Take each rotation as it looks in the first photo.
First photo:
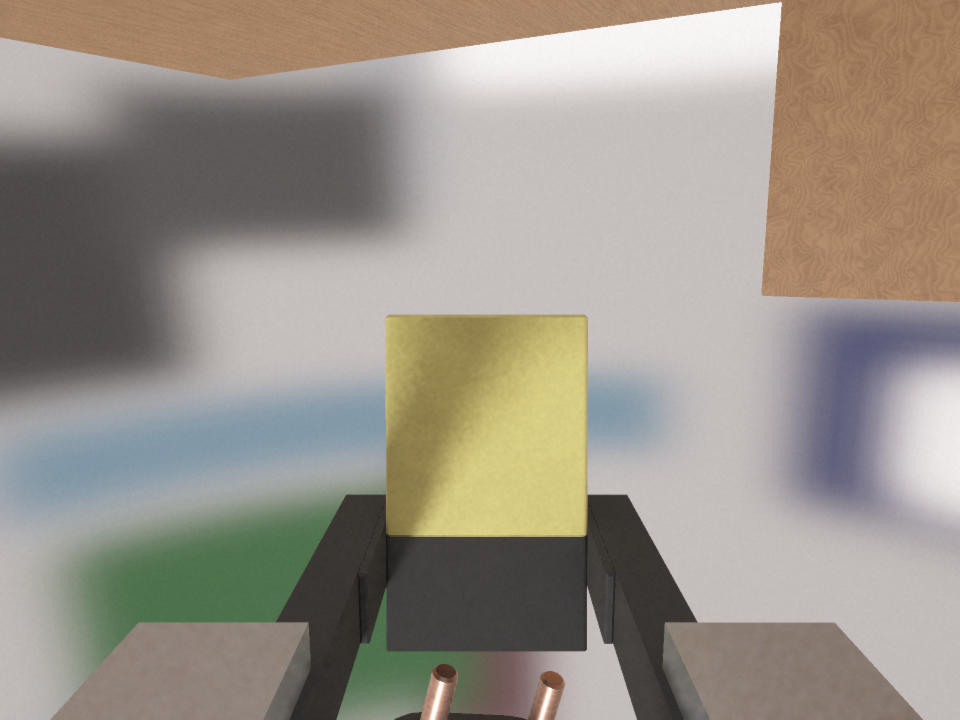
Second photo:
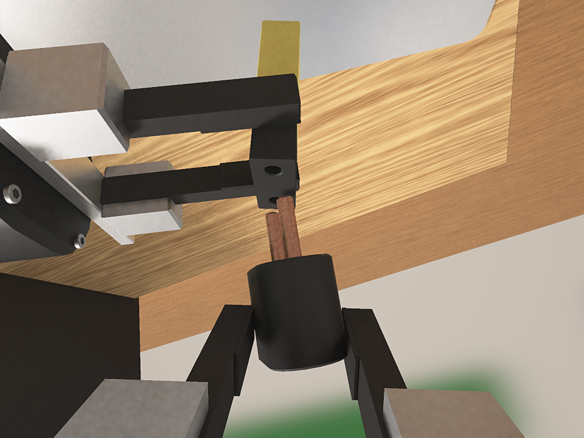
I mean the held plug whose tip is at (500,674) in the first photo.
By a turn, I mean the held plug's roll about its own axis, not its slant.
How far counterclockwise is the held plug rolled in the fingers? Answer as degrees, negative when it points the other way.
14
